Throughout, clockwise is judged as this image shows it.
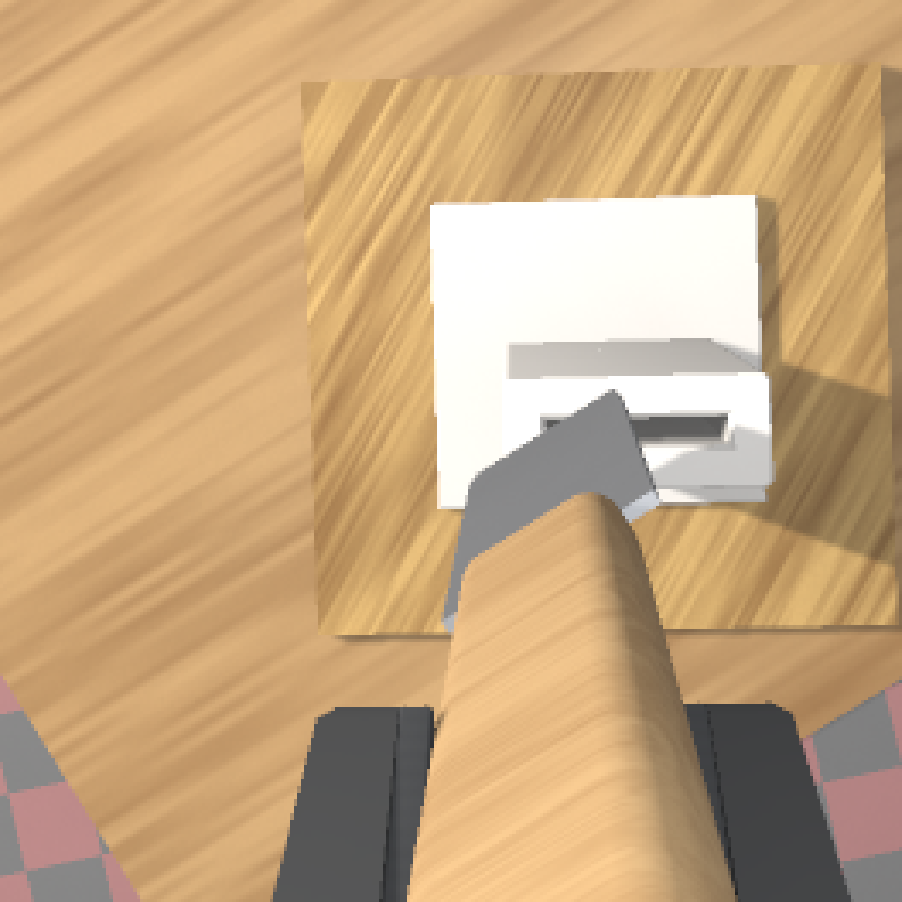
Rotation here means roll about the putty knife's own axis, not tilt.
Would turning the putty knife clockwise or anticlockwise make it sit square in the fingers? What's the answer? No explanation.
Clockwise
